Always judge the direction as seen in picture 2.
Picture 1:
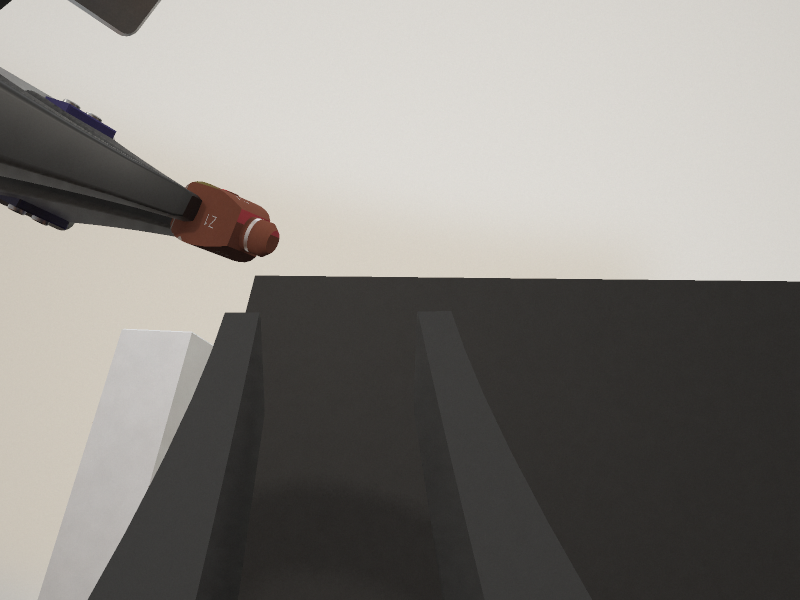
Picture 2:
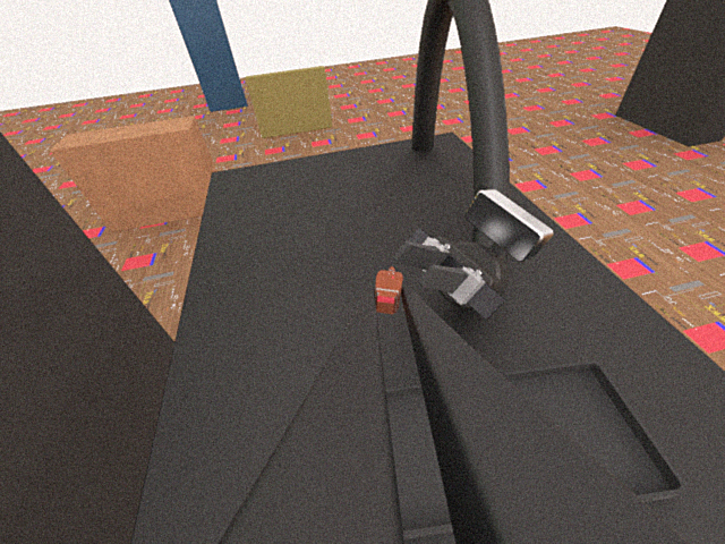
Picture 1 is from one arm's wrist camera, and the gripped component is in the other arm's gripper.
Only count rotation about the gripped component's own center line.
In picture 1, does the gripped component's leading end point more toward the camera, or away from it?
toward

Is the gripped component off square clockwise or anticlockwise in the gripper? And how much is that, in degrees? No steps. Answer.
6 degrees clockwise
